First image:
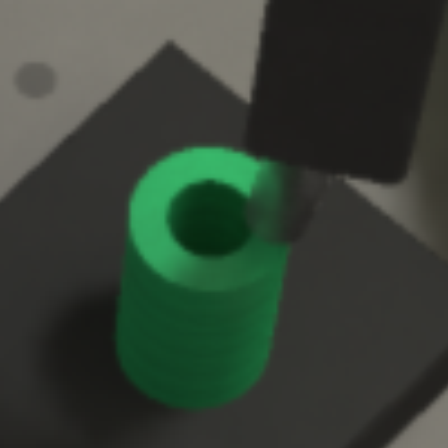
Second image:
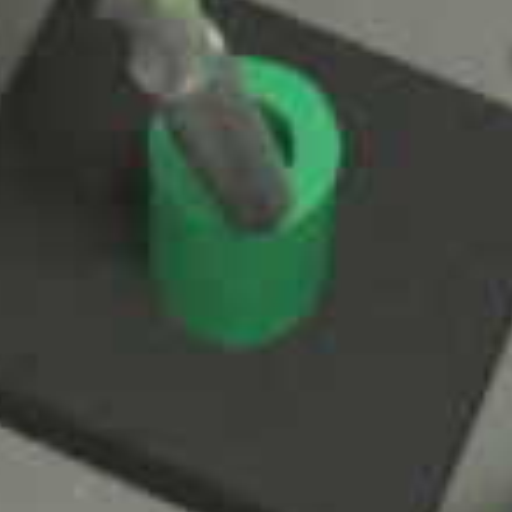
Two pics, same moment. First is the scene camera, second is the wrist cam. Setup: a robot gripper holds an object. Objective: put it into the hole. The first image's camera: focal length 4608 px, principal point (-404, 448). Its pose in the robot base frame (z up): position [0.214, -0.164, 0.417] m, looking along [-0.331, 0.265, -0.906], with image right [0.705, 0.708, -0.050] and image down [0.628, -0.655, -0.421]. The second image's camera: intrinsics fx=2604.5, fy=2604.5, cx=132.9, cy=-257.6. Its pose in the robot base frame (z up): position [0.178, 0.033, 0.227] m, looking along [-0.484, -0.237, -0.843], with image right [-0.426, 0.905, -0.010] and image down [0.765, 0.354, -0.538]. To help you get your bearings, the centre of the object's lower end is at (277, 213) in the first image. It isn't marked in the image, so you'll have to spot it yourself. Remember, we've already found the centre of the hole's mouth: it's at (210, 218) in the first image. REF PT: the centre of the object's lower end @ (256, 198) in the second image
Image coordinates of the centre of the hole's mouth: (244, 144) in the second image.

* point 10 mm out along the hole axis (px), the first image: (218, 167)
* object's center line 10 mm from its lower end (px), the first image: (290, 183)
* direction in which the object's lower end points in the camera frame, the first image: [0.03, 0.22, 0.98]
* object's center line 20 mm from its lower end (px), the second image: (209, 113)
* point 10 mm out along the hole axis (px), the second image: (247, 90)
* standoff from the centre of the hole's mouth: 3.3 mm
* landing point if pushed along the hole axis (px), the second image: (255, 215)
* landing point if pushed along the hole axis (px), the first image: (274, 230)
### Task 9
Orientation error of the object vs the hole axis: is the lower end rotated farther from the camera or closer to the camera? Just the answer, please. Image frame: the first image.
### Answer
farther
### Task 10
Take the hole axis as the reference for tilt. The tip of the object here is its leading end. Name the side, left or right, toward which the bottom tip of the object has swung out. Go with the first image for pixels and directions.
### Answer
left
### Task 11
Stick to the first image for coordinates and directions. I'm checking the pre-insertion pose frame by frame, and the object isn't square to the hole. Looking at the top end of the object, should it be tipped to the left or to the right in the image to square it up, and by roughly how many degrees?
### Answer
To the left, about 3°
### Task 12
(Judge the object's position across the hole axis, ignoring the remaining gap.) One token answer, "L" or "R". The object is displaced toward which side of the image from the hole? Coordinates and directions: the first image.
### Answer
R
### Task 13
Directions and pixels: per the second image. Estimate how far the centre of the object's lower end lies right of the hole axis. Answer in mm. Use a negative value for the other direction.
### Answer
1.2
